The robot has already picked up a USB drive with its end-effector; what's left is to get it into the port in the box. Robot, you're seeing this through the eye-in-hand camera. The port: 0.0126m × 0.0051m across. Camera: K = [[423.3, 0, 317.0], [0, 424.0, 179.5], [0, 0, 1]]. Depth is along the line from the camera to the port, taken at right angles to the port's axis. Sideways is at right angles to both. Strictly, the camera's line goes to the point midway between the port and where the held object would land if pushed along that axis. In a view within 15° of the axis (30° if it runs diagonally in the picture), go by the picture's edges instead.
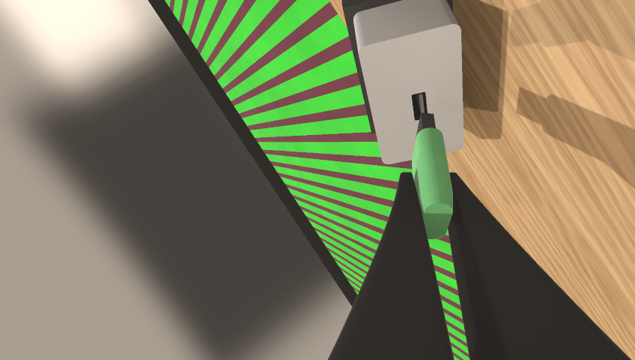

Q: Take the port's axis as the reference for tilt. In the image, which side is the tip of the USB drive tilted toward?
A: Right
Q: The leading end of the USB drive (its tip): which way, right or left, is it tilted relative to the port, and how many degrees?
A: Right, 5°
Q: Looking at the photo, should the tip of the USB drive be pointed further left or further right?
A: It should be pointed further left.
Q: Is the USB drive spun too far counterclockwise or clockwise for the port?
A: Clockwise
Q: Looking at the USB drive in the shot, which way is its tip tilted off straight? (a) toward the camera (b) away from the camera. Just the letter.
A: b
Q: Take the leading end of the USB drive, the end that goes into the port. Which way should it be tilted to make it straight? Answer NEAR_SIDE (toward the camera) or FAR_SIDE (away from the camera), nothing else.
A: NEAR_SIDE
